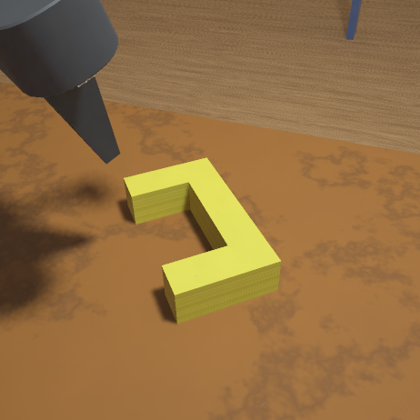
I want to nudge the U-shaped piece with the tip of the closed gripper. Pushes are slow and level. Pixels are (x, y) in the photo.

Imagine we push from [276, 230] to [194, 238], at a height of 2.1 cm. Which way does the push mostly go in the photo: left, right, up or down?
left

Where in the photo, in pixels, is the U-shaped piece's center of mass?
[204, 226]

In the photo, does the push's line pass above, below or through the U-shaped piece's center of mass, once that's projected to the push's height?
Below it

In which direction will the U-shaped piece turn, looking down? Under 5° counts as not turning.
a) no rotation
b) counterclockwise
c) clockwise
c
